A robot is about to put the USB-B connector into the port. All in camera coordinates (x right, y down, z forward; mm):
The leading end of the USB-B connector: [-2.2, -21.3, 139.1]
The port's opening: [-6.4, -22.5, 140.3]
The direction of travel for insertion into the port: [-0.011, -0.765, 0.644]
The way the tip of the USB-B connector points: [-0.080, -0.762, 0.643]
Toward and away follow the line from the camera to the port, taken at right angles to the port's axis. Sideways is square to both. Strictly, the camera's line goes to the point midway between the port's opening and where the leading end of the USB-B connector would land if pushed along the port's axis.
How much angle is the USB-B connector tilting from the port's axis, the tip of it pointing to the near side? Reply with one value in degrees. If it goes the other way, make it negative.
0
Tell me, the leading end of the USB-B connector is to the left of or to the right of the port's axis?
right
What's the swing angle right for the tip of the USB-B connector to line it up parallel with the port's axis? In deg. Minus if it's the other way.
4
